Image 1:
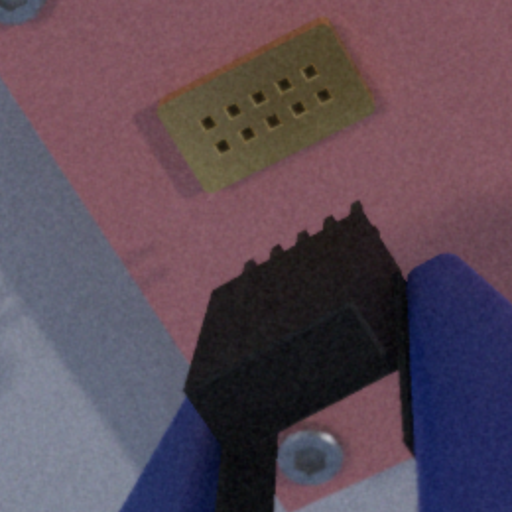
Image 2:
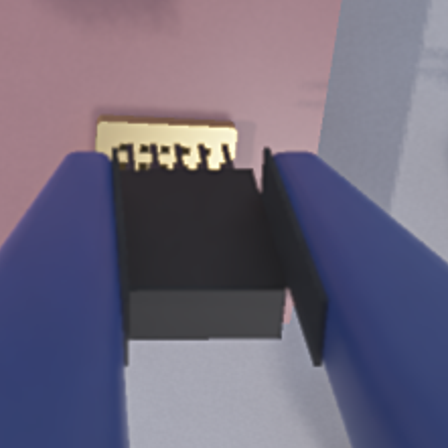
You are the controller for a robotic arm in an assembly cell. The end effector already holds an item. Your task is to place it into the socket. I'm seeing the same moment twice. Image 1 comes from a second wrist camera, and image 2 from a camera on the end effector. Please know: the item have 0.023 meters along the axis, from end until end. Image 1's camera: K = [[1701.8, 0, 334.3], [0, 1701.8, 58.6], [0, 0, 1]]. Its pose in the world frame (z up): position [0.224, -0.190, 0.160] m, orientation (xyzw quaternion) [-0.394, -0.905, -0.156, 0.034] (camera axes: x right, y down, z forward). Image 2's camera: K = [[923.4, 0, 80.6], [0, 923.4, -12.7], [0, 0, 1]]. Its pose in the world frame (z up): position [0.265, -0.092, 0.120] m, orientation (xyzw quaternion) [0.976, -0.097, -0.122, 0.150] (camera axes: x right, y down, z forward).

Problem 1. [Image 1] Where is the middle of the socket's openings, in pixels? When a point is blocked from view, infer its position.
[265, 110]

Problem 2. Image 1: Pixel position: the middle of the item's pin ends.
[312, 247]

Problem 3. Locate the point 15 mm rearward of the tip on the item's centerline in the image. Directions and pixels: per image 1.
[298, 328]

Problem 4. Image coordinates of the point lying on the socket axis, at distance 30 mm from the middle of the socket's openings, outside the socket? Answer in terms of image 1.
[249, 273]

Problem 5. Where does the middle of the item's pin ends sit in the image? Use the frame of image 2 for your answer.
[176, 155]

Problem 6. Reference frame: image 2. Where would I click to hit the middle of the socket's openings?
[164, 159]

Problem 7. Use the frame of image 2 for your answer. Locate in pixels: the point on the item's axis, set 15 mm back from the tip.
[192, 248]

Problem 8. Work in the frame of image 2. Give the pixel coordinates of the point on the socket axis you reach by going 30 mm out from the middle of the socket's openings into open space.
[191, 322]

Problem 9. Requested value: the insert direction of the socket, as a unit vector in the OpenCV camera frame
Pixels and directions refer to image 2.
[0.00, -0.33, 0.94]

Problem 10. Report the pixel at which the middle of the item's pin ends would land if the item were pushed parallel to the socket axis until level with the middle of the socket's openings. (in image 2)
[166, 101]

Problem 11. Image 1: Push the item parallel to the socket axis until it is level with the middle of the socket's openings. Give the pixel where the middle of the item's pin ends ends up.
[313, 180]

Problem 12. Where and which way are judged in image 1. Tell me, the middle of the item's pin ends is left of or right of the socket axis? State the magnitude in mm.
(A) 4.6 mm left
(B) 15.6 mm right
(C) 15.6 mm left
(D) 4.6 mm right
D

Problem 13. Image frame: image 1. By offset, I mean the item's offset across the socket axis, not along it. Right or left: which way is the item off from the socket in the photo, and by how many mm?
Right, 4.6 mm

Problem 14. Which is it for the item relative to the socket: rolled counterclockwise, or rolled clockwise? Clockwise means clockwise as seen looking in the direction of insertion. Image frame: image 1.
counterclockwise

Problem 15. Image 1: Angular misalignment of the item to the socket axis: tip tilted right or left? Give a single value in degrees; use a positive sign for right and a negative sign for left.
+3

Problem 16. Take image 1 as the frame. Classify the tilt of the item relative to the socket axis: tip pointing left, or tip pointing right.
right

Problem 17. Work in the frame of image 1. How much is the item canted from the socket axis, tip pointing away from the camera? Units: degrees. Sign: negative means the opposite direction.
+4

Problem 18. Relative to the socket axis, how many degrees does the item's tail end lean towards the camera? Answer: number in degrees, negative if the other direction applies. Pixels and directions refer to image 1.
+4

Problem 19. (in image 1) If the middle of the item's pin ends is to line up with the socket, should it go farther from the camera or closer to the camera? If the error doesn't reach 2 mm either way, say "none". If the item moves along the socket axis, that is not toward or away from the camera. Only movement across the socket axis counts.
closer
